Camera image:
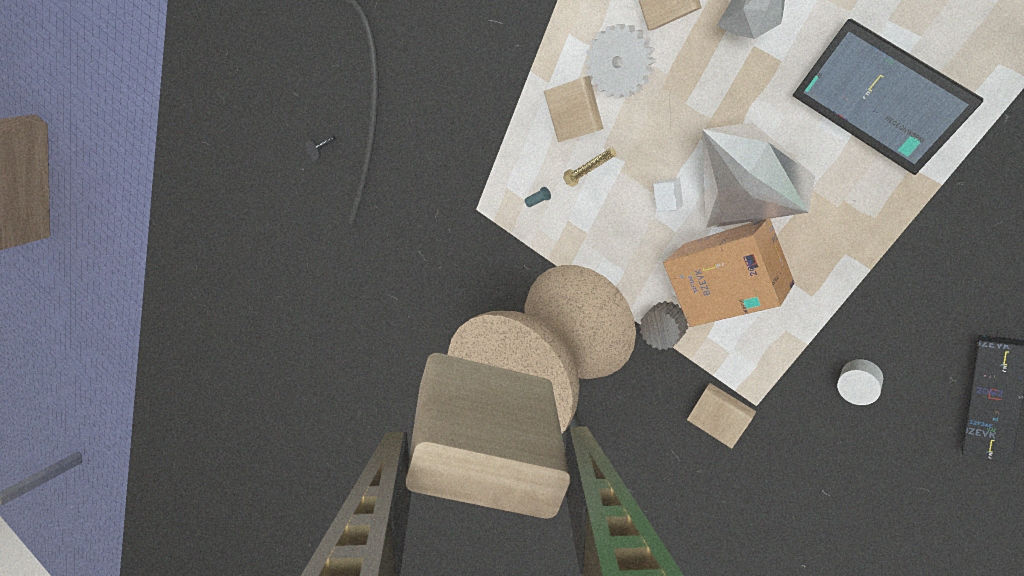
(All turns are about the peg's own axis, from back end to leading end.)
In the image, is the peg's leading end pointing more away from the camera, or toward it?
Away
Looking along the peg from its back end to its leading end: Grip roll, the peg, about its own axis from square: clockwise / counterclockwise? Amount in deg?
Clockwise, 17°
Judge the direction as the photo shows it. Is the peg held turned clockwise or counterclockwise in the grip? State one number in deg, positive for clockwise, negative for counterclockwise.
17
